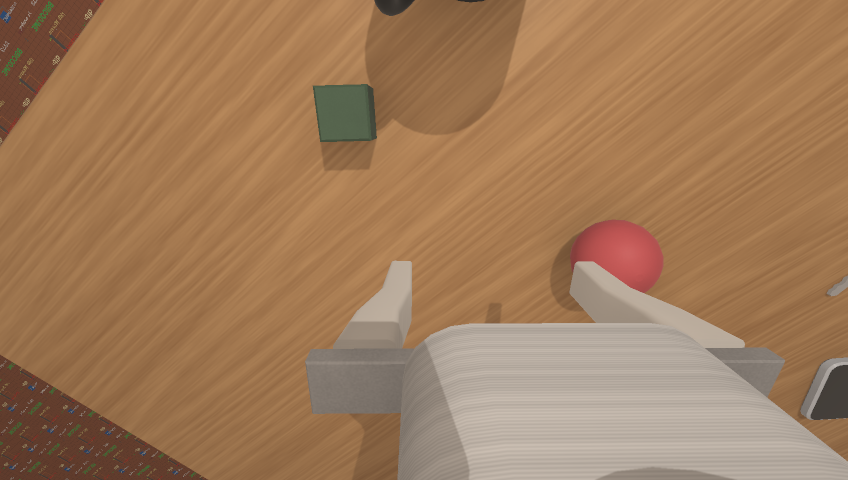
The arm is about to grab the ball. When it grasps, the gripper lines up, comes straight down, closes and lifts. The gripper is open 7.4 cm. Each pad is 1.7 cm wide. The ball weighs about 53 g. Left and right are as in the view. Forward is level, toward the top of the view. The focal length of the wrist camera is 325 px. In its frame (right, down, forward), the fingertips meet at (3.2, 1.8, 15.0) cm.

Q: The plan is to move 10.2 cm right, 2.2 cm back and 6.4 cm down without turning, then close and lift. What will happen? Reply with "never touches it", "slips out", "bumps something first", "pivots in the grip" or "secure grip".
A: secure grip

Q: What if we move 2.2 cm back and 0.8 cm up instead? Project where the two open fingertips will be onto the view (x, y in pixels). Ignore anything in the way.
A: (412, 329) and (572, 329)

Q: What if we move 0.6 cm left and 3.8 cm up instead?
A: (392, 327) and (601, 327)
